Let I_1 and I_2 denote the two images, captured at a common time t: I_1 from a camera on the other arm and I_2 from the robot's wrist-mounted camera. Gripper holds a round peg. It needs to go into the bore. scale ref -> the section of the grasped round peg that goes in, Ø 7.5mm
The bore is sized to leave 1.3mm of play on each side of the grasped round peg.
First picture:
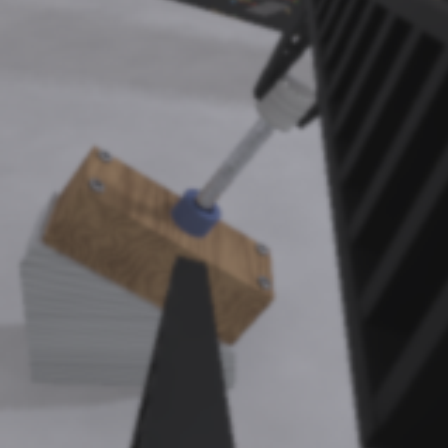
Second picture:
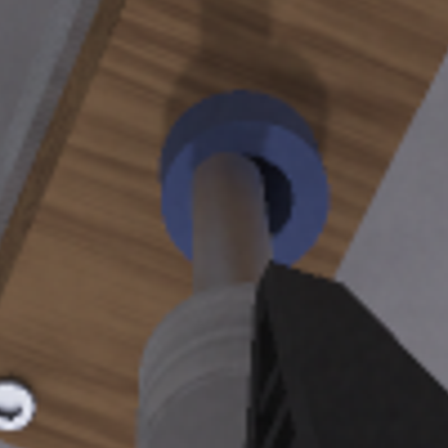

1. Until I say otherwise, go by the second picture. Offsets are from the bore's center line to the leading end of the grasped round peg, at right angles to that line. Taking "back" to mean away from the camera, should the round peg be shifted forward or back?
back

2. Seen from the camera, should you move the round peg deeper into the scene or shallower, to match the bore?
Deeper
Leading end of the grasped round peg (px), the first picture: (203, 201)
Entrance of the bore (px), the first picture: (203, 204)
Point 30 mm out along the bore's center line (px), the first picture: (247, 150)
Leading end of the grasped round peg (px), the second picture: (226, 186)
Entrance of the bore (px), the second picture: (245, 201)
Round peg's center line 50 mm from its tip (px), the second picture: (244, 399)
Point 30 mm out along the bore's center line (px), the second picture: (266, 318)
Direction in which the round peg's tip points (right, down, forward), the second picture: [0.01, -0.42, 0.91]
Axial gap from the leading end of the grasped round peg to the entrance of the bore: 2.6 mm
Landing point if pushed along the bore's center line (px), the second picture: (225, 178)
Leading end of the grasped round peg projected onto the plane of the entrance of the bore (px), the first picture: (200, 206)
